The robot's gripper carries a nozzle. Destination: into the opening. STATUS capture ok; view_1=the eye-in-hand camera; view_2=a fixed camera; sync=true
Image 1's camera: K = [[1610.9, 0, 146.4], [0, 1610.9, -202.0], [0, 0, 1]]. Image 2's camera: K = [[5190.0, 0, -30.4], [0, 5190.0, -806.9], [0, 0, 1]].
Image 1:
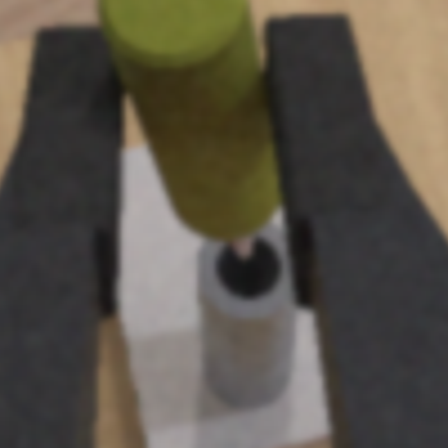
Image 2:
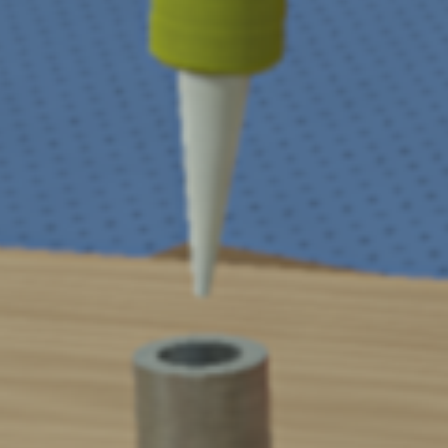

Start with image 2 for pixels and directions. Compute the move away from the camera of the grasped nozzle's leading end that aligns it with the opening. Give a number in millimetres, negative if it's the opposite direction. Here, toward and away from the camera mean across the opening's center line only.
0.4

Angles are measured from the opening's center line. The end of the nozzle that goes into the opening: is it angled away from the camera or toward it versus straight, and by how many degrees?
Away from the camera, 3°

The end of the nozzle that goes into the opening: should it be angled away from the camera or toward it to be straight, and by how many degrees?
Toward the camera, 3°

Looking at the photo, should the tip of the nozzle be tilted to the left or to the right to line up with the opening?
To the right.

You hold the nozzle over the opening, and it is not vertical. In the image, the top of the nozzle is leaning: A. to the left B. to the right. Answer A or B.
B

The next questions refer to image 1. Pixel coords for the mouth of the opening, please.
[248, 266]

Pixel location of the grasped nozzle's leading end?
[244, 250]

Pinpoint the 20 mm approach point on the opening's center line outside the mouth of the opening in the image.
[249, 215]

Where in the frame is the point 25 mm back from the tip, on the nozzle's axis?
[227, 193]

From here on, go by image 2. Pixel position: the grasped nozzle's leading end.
[202, 294]

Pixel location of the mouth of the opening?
[200, 354]

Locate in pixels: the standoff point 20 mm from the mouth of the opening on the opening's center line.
[193, 184]

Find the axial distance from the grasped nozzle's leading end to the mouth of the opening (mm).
7.2 mm

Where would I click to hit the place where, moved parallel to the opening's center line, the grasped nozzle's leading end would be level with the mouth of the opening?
[204, 354]

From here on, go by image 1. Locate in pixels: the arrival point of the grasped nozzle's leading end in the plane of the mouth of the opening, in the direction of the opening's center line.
[244, 268]
